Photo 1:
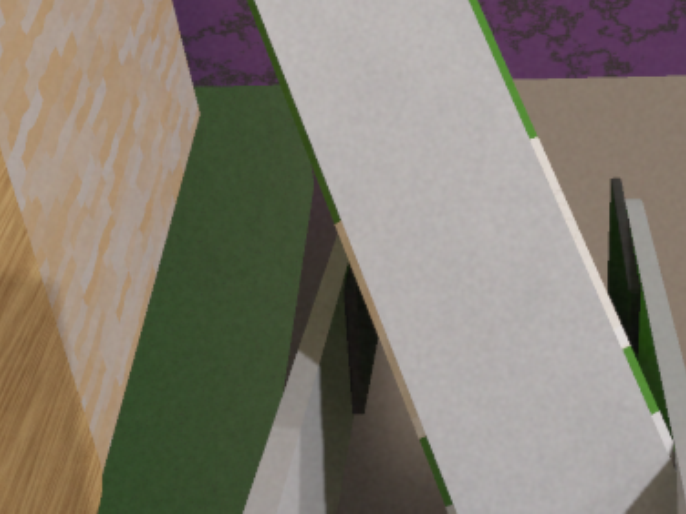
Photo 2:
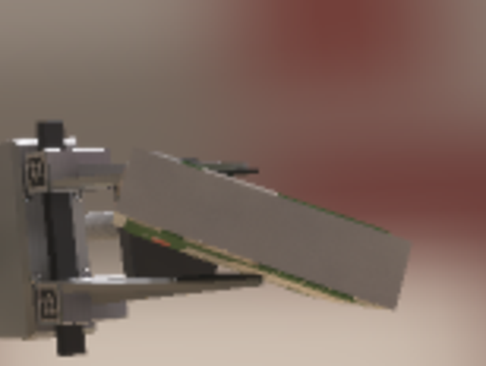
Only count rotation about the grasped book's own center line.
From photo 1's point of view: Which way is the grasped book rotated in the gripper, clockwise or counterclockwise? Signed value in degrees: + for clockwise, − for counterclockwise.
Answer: -23
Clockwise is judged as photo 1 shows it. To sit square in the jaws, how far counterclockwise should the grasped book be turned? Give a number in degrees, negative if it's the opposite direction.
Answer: -23
